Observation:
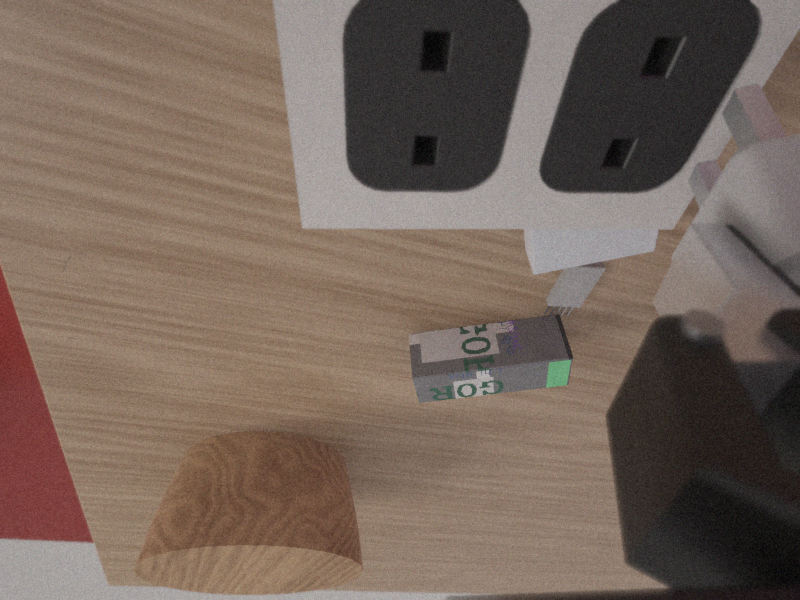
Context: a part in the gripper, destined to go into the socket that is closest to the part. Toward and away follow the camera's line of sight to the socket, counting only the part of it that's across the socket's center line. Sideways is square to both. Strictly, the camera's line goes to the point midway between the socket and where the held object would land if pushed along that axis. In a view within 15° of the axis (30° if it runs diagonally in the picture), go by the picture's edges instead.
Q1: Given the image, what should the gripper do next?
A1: Tilt the part's back end 10° to the right and 14° nearer to the camera, pivoting on its leading end. Turn it 17° clockwise, as seen from its back end. Move the part 0.0083 m to the left and 0.0106 m nearer to the camera. Then guide it straight in.

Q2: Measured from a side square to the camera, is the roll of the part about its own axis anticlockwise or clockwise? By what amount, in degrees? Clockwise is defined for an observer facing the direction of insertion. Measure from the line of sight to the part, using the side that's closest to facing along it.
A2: 29° clockwise

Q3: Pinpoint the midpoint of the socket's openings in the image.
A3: (638, 110)

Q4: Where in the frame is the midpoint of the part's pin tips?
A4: (717, 136)

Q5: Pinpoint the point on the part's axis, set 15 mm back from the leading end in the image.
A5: (746, 197)

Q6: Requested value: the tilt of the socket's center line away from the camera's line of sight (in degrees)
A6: 39

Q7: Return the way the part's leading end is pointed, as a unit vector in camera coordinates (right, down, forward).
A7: [-0.10, -0.91, 0.40]

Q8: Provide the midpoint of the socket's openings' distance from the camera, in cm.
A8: 12.5 cm

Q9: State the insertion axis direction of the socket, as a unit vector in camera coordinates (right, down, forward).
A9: [-0.04, -0.76, 0.64]

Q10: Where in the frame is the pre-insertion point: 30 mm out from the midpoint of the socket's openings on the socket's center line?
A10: (700, 199)

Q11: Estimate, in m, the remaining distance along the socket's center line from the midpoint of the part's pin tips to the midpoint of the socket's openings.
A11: 0.0092 m

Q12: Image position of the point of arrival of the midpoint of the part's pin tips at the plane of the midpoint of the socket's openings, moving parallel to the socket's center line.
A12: (698, 112)
